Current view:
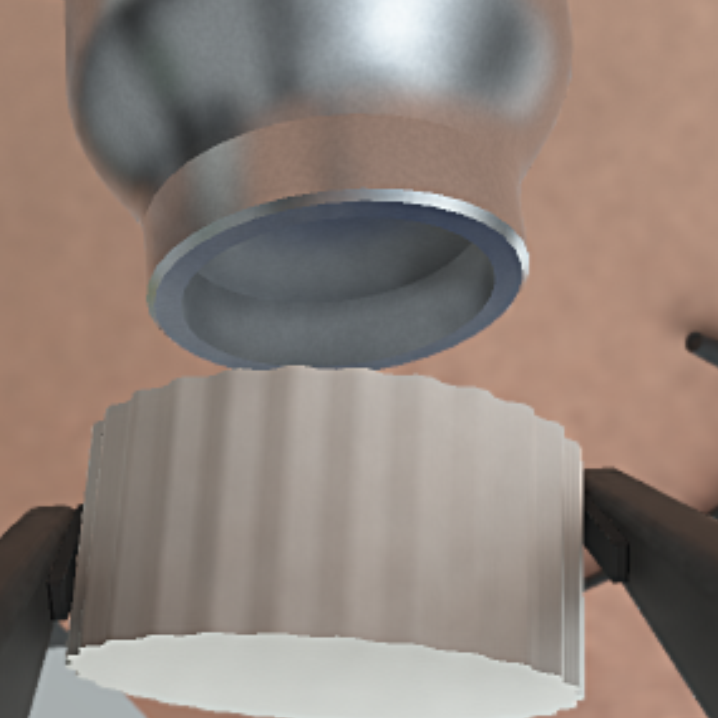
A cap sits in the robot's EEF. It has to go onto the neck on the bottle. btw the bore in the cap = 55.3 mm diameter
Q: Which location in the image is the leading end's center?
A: [333, 462]
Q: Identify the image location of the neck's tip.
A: [337, 300]
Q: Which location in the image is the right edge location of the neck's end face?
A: [521, 281]
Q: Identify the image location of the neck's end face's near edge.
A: [329, 203]
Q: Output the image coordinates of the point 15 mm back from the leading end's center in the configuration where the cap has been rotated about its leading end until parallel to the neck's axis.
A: [343, 578]
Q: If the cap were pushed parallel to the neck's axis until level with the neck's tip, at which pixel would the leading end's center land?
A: [314, 254]
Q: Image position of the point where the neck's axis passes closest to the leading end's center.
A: [355, 495]
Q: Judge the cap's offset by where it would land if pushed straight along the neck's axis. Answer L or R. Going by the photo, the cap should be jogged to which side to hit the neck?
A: R
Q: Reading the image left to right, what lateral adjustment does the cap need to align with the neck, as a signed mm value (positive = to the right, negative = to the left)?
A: +2.5 mm
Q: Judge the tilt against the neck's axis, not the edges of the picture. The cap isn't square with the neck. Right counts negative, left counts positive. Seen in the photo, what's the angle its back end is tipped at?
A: 8°
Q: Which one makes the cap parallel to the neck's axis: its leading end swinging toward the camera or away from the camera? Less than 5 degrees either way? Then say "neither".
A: neither
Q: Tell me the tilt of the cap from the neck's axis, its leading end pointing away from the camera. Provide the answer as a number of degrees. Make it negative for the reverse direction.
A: -1
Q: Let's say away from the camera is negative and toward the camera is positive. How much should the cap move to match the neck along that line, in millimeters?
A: -13.5 mm
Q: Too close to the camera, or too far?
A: Too close.
